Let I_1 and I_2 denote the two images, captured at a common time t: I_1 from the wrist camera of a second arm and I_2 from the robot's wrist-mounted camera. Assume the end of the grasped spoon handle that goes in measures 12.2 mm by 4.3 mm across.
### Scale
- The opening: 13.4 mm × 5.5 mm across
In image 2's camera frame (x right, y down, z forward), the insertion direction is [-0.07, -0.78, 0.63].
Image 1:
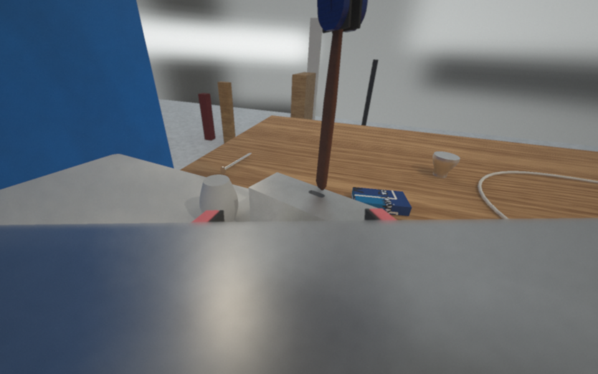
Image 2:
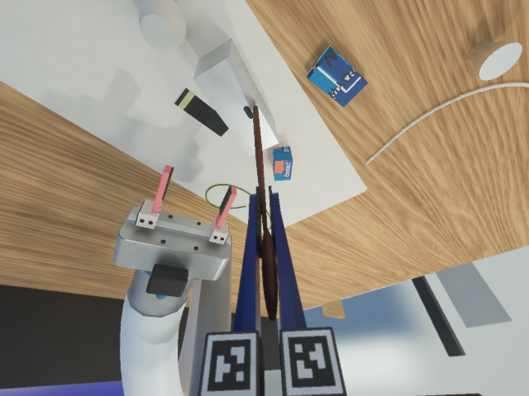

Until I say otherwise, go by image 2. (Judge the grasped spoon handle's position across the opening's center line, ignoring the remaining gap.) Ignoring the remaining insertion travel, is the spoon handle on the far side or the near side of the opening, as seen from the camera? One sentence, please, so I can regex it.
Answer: It is on the near side.
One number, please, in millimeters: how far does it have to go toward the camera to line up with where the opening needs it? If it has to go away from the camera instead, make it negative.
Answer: -3 mm
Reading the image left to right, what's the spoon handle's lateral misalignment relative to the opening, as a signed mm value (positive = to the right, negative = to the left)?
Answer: +6 mm
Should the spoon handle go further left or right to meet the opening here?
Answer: left
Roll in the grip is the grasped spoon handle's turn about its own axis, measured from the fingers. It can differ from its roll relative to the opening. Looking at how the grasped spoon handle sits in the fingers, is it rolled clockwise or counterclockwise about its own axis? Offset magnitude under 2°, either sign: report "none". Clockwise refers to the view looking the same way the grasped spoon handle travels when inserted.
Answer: clockwise
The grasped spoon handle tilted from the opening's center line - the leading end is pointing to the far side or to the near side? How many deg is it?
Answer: 0°
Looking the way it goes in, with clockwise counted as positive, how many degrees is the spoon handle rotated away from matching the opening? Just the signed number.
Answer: +32
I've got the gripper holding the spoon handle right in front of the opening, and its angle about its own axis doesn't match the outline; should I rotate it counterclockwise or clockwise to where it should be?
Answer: Rotate it 32° counterclockwise.
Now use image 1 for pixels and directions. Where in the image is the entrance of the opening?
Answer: (316, 193)
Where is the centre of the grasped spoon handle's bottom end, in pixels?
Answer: (320, 188)
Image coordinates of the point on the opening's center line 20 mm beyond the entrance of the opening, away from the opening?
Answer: (319, 169)
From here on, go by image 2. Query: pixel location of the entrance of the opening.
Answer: (248, 112)
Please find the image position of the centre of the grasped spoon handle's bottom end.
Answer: (255, 109)
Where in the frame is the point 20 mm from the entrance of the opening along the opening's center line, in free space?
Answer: (249, 125)
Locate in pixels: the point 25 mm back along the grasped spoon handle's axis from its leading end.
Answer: (256, 126)
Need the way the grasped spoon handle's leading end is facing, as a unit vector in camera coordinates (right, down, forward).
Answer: [-0.07, -0.78, 0.63]
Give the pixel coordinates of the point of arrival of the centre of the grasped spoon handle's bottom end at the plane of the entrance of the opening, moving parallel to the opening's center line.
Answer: (255, 108)
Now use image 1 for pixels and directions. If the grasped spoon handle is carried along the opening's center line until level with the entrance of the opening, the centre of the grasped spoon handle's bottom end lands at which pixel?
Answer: (320, 190)
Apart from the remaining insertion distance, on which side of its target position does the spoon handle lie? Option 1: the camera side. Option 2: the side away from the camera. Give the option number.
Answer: 2
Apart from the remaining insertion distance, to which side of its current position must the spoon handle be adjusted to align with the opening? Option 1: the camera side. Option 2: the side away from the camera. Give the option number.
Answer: 1
